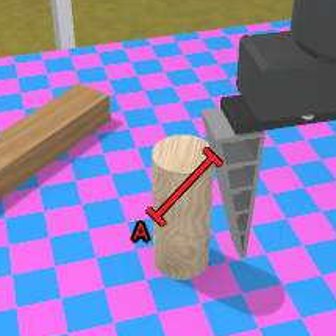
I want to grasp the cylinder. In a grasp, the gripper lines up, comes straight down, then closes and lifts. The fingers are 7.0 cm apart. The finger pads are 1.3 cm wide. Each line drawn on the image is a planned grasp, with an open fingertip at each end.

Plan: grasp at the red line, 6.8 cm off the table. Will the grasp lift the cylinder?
Yes
